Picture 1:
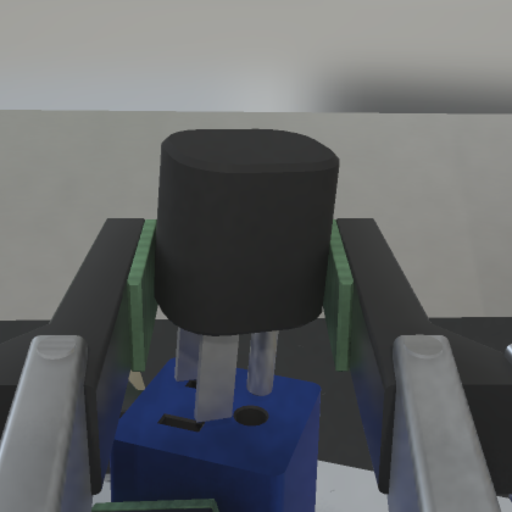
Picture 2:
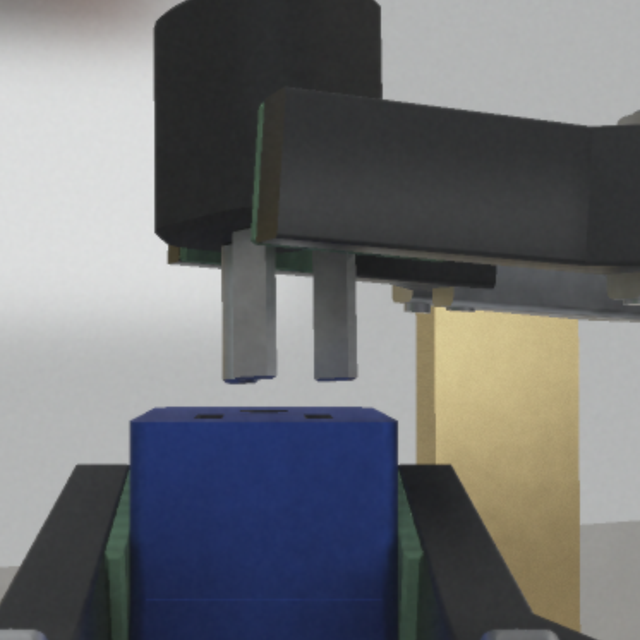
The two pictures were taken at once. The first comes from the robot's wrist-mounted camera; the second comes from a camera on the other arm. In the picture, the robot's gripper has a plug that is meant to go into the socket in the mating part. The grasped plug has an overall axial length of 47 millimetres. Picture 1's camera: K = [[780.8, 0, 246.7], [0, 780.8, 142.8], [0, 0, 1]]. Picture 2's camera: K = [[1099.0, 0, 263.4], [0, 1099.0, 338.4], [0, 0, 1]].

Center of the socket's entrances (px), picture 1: [220, 409]
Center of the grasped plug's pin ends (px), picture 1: [229, 394]
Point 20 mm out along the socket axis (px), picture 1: [221, 309]
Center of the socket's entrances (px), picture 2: [263, 413]
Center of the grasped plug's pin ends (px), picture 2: [269, 381]
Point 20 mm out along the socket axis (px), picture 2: [263, 250]
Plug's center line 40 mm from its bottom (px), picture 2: [266, 65]
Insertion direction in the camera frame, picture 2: [0.00, 1.00, -0.01]
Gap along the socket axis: 3.8 mm
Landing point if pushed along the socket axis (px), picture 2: [269, 412]
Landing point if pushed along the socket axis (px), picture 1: [228, 413]
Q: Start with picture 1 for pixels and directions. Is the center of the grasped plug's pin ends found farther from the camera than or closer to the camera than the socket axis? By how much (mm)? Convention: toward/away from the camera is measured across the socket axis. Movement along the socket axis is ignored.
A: Closer, 1.3 mm
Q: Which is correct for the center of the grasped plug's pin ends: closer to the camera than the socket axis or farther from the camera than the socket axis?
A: Closer
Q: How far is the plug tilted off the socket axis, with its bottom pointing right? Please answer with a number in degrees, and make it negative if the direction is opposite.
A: -3.6
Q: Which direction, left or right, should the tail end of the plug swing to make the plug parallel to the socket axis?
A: Left
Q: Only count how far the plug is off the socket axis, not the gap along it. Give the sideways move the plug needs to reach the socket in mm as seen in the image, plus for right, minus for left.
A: -1.5 mm
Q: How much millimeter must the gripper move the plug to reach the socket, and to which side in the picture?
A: 1.5 mm to the left
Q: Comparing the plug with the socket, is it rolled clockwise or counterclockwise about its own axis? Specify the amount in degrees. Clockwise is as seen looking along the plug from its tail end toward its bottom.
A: Counterclockwise, 38.6°
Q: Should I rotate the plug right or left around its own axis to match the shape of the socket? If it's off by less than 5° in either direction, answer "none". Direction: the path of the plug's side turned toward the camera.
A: Left
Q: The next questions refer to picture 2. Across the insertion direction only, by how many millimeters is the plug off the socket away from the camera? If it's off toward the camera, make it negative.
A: +1.8 mm
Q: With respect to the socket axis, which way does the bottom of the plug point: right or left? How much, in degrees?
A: Right, 0.6°
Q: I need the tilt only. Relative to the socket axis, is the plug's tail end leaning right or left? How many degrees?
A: Left, 0.6°
